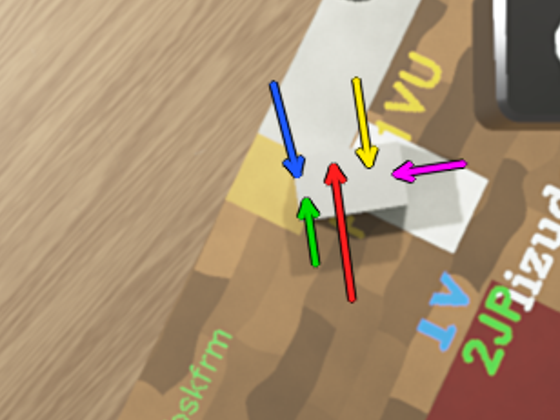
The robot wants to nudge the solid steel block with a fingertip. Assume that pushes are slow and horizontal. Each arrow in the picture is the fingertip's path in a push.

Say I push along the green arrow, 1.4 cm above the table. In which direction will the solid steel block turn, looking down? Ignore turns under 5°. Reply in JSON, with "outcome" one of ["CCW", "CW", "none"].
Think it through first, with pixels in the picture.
The push goes from (315, 263) to (306, 201).
In the picture, it goes mostly up.
The center of mass is at (350, 180).
The push's line passes left of the center of mass.
Pushing up, left of the center of mass, turns it clockwise.
Answer: {"outcome": "CW"}
